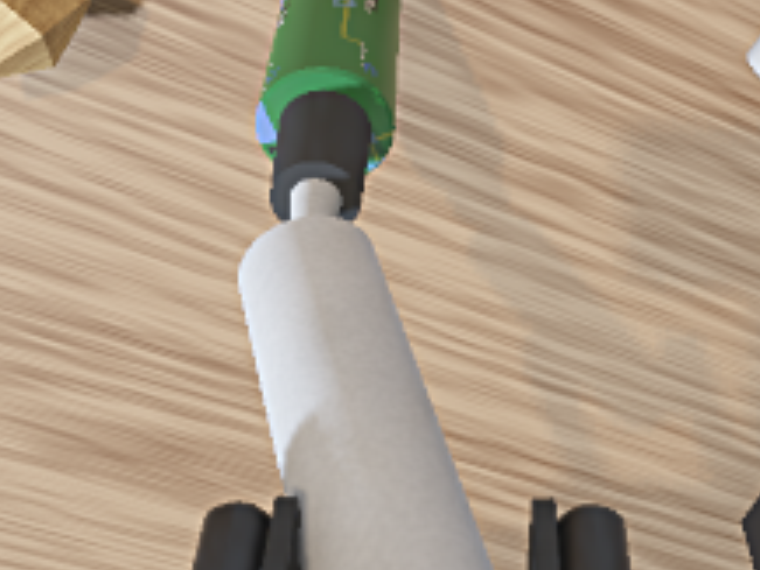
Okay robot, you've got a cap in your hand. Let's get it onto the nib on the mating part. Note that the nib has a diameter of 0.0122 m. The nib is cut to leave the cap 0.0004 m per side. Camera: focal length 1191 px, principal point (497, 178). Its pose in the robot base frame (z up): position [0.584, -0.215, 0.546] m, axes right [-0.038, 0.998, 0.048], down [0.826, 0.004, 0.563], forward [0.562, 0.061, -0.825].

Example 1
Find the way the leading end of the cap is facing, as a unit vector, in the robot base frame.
[-0.03, -0.26, -0.97]
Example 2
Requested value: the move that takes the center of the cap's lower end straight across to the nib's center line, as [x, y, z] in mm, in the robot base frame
[0.2, -0.2, 0.0]
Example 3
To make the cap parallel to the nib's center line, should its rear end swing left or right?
left
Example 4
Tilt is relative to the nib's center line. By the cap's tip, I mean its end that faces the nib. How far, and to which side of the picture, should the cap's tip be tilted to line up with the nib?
15° to the right
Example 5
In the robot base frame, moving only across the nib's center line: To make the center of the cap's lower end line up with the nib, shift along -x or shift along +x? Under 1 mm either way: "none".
none
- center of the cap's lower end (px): (308, 269)
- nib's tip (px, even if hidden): (308, 253)
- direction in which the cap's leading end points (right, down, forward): [-0.31, -0.57, 0.77]
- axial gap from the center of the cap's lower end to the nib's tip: 3.2 mm
